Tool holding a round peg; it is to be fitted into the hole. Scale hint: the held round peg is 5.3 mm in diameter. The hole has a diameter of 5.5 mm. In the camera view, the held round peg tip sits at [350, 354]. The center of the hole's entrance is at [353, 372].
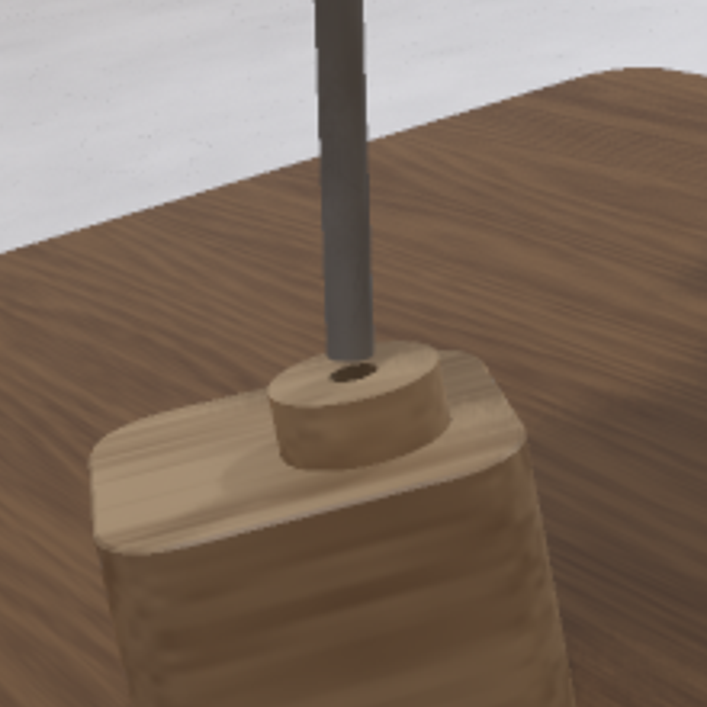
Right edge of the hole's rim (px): [377, 367]
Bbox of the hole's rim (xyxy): [328, 363, 377, 382]
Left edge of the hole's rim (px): [328, 378]
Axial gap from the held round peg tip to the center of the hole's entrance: 2.1 mm
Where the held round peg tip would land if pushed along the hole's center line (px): [354, 372]
